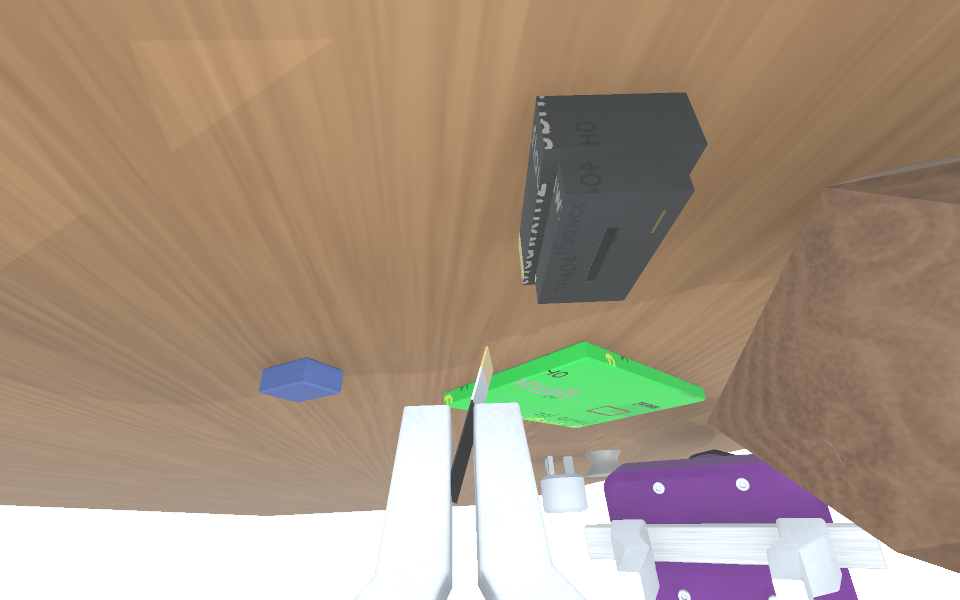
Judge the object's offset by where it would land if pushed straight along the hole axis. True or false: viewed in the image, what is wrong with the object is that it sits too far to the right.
False

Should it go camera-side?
Yes.

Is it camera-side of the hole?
No.

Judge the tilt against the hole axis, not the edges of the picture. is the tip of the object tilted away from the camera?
yes

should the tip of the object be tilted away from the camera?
no

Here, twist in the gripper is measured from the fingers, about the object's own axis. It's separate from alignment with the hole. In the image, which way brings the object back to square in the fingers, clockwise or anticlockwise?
clockwise

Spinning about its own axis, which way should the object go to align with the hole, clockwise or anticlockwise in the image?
It should go clockwise.

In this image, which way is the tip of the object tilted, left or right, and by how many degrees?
Right, 17 degrees
